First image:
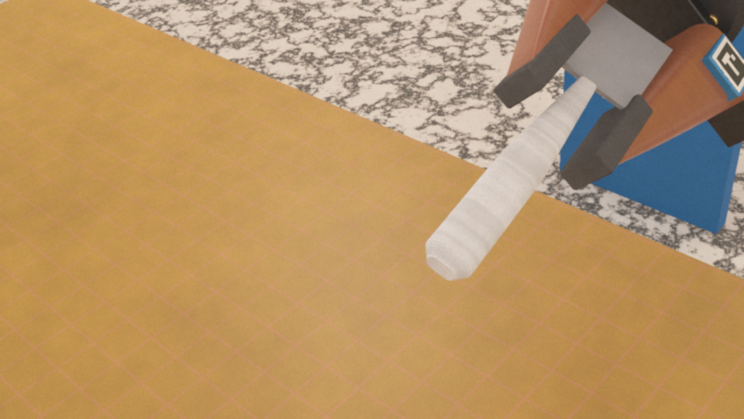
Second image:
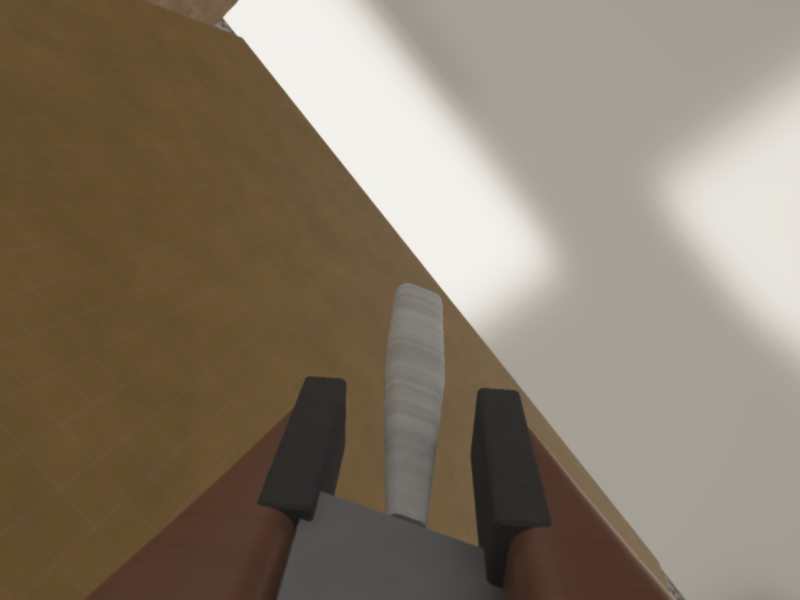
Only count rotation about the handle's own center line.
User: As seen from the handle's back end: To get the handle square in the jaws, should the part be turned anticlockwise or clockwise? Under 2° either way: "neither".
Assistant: anticlockwise
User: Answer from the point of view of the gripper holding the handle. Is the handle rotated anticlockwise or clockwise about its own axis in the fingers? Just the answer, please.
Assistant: clockwise
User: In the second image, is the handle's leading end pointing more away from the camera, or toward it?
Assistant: away
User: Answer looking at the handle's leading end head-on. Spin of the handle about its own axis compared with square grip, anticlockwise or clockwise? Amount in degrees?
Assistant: 19° anticlockwise
